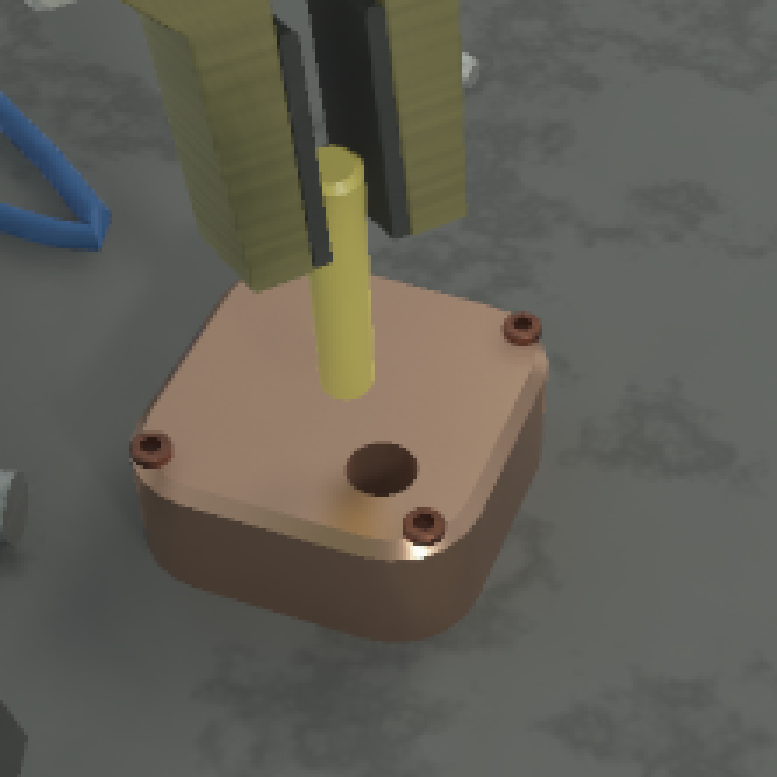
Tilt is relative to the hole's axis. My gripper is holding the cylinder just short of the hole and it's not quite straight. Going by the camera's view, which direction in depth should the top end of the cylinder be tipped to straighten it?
Away from the camera
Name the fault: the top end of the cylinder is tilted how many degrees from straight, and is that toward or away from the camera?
11.5 degrees toward the camera
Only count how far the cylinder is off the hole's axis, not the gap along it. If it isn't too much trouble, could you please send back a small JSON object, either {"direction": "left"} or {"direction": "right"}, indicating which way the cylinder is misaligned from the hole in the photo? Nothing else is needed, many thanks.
{"direction": "left"}
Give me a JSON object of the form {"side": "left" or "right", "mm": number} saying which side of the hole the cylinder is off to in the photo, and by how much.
{"side": "left", "mm": 4.0}
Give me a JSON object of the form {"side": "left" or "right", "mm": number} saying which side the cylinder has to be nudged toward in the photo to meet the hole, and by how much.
{"side": "right", "mm": 4.0}
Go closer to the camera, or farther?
Closer.
